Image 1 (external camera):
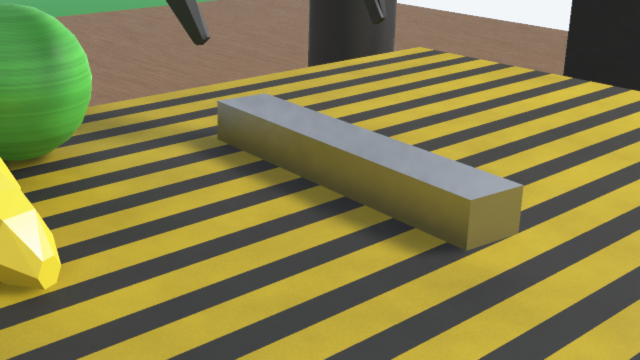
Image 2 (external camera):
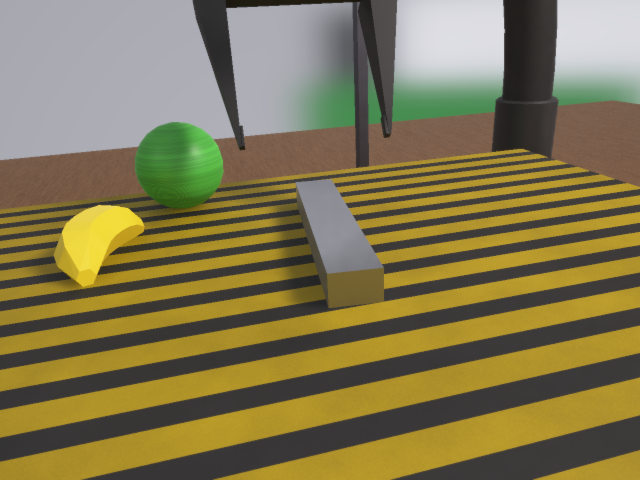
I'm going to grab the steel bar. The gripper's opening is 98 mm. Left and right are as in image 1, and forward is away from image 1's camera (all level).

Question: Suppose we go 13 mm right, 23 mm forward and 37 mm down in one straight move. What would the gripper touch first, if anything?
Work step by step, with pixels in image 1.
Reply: Path of the gripper's tip: (298, 30) to (323, 99)
Height above the table: 61 mm to 24 mm
Nothing is in the way.
Answer: Nothing
